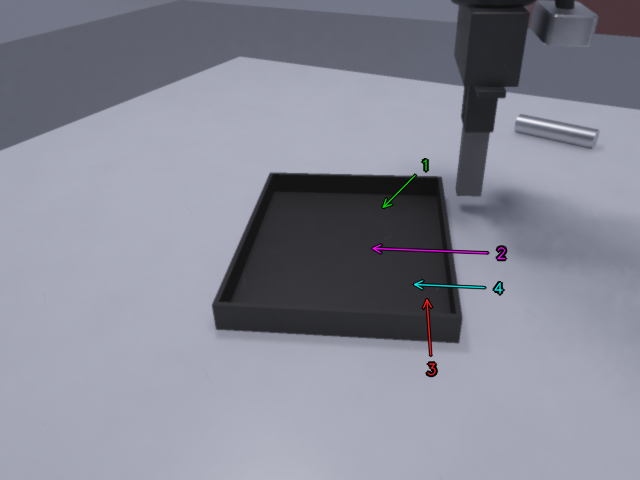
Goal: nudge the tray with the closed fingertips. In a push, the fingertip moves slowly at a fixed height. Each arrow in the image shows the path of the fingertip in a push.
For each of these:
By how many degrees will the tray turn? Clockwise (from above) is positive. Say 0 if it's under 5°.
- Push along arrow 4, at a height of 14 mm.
11
